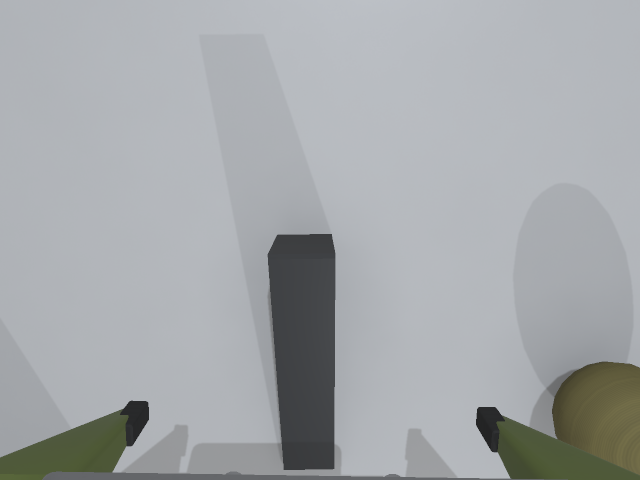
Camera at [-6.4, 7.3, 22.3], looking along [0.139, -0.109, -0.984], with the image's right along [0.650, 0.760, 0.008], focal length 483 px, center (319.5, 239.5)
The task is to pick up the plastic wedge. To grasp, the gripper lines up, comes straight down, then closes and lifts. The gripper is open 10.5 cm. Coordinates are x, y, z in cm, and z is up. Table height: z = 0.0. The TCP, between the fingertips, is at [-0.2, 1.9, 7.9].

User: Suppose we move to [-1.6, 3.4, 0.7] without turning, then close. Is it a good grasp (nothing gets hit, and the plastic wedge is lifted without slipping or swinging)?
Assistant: Yes
